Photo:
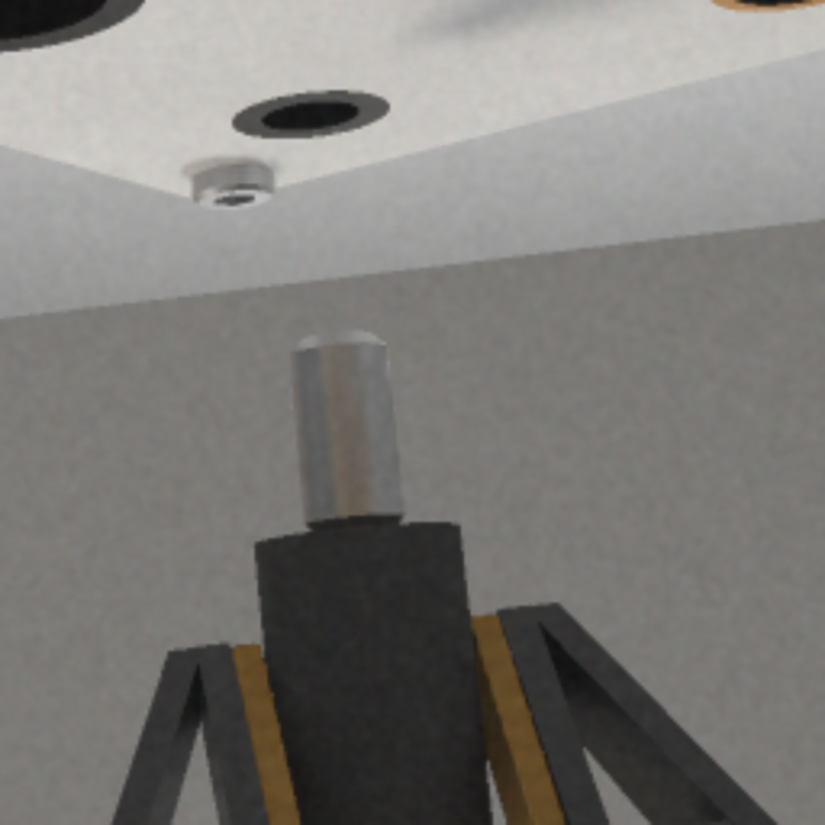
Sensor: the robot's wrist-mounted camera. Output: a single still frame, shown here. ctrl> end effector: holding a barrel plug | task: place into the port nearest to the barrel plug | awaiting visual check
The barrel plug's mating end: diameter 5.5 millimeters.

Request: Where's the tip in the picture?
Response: [335, 337]

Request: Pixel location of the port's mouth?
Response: [310, 115]

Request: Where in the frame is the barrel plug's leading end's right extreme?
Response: [370, 333]

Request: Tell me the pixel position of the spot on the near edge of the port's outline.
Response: [309, 101]

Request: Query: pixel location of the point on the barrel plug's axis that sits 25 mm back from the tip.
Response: [383, 795]

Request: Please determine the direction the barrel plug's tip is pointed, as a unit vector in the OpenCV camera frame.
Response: [-0.08, -0.99, 0.15]

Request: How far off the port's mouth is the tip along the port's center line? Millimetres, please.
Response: 14.2 mm

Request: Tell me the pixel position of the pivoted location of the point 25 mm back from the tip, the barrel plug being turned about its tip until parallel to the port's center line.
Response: [377, 795]

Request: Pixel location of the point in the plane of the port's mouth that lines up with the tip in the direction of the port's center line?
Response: [313, 90]

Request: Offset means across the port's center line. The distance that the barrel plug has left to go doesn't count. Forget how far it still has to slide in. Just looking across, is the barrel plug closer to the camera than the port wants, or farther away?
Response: closer

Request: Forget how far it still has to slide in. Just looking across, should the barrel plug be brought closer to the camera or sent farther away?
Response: farther away

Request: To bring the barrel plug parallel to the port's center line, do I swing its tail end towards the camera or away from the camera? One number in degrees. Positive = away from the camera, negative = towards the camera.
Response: -1

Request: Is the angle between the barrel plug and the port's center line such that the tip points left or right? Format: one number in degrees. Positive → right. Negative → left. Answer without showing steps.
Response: -1
